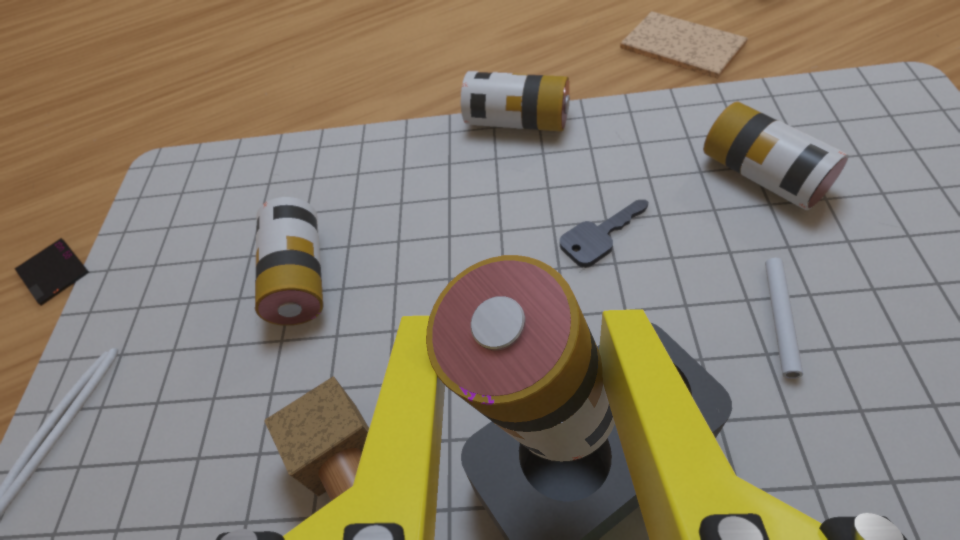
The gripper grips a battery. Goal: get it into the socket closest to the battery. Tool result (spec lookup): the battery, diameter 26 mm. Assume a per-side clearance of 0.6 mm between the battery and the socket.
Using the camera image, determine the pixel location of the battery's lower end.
(561, 404)
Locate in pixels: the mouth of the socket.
(564, 453)
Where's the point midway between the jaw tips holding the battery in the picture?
(522, 341)
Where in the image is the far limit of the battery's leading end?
(560, 351)
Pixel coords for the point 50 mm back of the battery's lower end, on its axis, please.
(498, 324)
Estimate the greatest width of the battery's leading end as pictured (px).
111 px
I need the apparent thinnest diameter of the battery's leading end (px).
108 px
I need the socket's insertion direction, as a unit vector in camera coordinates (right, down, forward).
[0.12, 0.58, 0.81]
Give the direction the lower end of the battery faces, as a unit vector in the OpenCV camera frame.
[0.32, 0.45, 0.83]
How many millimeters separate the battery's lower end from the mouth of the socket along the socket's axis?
41.4 mm
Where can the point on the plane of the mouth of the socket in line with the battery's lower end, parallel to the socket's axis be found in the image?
(561, 459)
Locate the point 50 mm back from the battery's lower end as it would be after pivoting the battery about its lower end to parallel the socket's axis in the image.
(561, 285)
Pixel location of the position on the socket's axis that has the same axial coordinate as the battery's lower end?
(565, 397)
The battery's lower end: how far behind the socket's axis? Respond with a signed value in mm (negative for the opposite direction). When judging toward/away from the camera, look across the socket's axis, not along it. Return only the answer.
-1.8
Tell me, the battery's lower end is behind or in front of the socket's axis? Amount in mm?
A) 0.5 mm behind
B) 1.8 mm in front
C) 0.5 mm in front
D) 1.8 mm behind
B
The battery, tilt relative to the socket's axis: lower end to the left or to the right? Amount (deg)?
right, 12 degrees
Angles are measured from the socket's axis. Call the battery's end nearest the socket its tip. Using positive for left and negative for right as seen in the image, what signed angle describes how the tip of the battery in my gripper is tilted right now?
-12°
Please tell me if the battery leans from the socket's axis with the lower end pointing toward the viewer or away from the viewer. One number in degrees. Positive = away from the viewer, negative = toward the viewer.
8
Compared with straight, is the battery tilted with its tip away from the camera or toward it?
It's tilted with its tip away from the camera.
